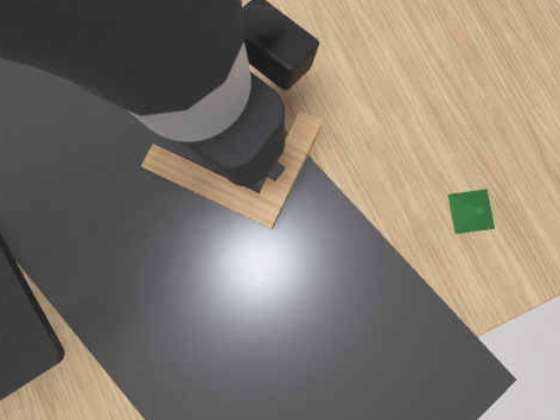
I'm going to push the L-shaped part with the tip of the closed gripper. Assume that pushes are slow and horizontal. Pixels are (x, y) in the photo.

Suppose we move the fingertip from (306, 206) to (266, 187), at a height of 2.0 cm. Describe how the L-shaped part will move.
It slides along with almost no turn.
